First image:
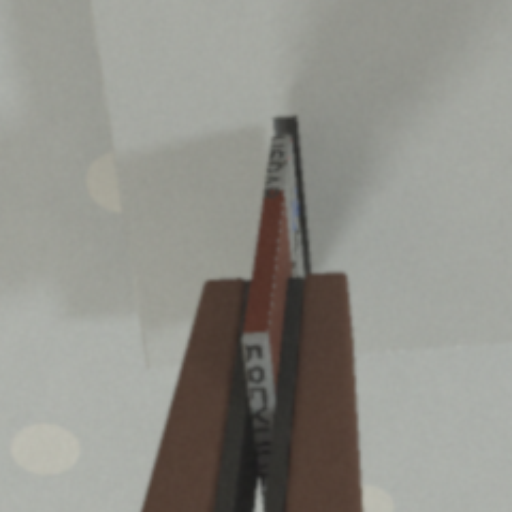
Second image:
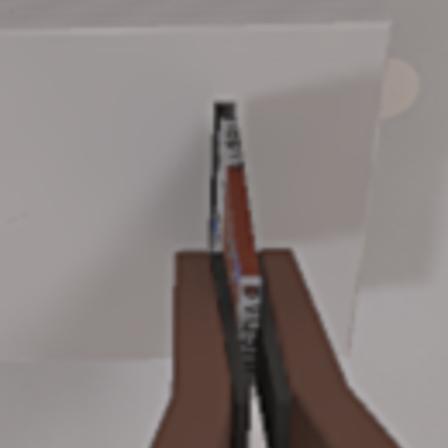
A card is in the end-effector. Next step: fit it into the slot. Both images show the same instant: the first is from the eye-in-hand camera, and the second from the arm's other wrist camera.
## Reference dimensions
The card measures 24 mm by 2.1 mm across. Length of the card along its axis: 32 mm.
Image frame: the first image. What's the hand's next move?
It's lined up and straight, so push it straight in.

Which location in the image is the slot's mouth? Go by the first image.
(293, 207)

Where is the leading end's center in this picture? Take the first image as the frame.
(290, 225)

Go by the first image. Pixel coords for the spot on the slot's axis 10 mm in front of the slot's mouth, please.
(287, 263)

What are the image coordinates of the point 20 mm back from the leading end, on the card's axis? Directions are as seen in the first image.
(277, 351)

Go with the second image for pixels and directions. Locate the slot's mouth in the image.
(221, 183)

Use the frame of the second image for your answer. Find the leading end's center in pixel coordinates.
(224, 197)

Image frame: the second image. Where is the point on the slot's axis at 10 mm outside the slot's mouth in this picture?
(227, 229)

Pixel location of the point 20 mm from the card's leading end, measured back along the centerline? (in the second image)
(236, 297)

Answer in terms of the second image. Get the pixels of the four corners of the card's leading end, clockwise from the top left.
(220, 117), (237, 117), (229, 270), (213, 270)

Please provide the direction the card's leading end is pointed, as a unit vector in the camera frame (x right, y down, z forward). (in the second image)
[0.01, -0.63, 0.78]

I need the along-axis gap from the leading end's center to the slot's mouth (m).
0.0032

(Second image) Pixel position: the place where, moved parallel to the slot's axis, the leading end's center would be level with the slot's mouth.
(222, 183)

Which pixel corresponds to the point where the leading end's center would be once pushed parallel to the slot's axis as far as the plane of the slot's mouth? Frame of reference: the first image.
(292, 208)
